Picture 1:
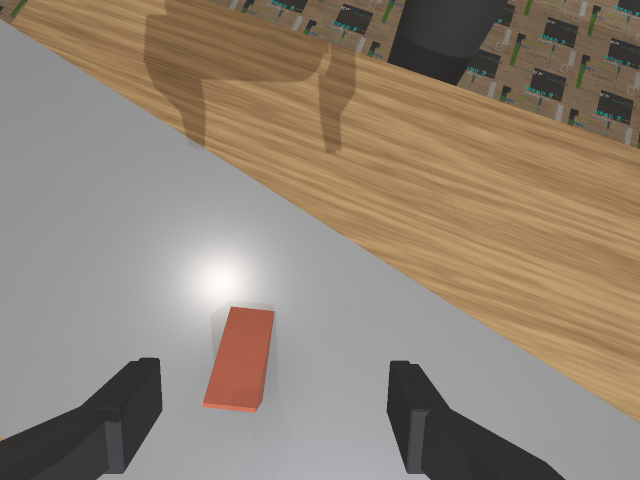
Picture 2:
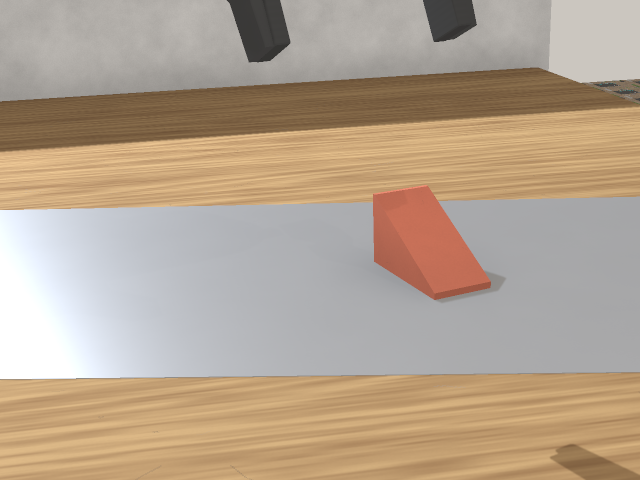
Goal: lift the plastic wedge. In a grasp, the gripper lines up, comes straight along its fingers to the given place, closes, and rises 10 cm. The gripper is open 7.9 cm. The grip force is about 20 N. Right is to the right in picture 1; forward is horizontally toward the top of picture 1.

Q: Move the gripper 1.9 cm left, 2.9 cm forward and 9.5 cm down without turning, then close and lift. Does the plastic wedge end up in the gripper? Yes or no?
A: Yes

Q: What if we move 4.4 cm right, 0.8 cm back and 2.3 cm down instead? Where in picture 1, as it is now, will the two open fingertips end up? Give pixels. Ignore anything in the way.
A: (291, 396) and (481, 398)

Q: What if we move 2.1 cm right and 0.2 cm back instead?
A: (223, 390) and (447, 392)

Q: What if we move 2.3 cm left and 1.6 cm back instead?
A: (87, 437) and (323, 438)

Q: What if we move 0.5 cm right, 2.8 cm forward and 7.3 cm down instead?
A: (226, 313) and (365, 316)
